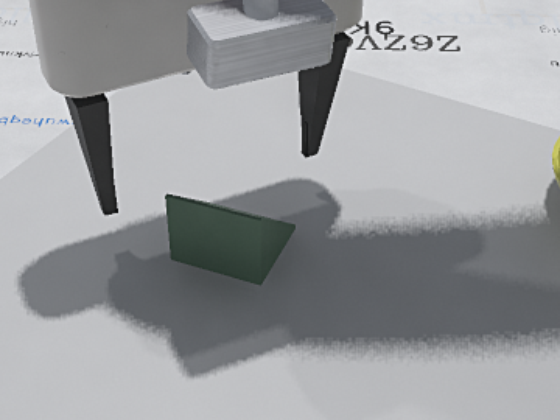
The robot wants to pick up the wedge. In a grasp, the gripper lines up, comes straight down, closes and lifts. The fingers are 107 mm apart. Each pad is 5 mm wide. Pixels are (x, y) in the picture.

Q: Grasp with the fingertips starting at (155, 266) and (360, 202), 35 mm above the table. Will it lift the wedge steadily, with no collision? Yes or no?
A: No
